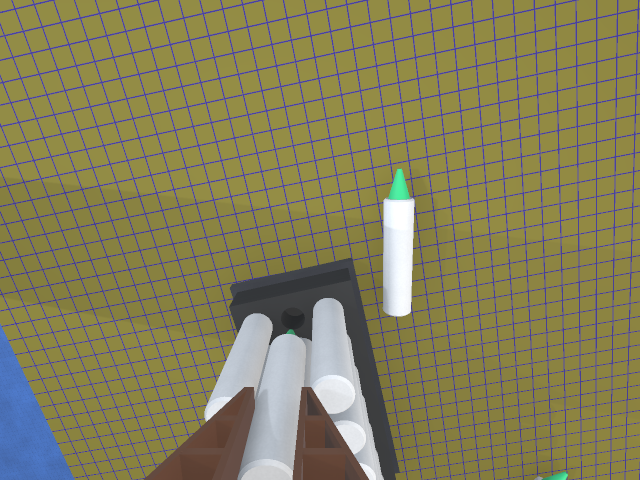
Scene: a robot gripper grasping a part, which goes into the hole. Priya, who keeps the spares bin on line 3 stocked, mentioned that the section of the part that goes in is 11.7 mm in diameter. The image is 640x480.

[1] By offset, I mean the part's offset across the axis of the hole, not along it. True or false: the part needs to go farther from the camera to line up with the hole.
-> True
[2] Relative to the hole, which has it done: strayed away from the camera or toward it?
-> toward
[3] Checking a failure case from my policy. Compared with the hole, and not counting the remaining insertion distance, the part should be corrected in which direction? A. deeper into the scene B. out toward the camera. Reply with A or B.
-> A
